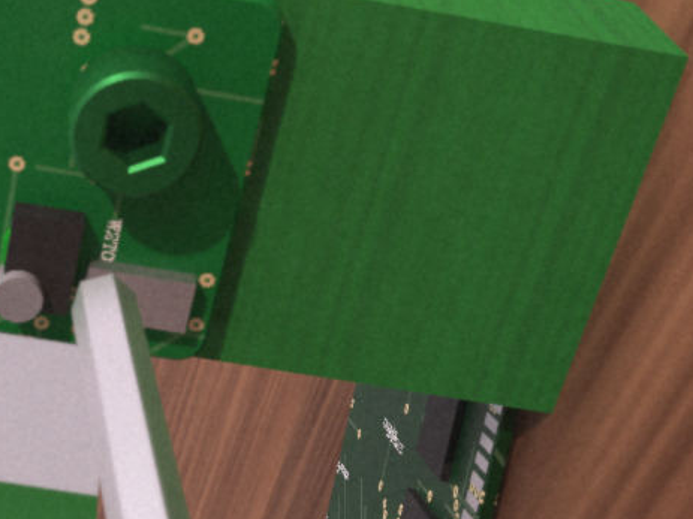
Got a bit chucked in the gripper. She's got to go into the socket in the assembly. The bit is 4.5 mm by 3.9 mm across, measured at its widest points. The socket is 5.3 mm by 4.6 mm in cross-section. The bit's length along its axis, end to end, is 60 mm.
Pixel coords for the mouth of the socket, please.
[136, 137]
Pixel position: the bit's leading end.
[102, 299]
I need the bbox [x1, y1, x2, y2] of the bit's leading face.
[72, 272, 133, 326]
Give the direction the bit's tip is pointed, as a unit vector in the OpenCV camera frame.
[-0.09, -0.50, 0.86]
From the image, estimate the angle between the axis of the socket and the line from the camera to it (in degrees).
22
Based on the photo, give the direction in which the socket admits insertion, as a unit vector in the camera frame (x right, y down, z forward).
[0.00, -0.49, 0.87]
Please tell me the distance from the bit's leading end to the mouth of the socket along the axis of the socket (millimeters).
17
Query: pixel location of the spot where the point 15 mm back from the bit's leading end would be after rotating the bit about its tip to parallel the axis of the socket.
[104, 417]
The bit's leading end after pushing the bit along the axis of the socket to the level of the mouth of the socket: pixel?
[101, 195]
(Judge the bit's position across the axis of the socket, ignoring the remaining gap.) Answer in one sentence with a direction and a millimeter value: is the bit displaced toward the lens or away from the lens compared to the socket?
It is displaced 5 mm away from the lens.
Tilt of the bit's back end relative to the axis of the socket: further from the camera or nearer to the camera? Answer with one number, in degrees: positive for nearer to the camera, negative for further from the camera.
-1
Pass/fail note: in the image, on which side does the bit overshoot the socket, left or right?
Left
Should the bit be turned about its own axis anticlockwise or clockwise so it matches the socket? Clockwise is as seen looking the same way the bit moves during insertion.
Anticlockwise
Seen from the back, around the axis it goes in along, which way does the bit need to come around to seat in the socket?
Counterclockwise
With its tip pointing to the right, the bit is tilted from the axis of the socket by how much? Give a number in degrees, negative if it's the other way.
-5
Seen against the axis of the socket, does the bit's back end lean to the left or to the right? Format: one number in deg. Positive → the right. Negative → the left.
5
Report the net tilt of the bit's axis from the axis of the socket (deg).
5
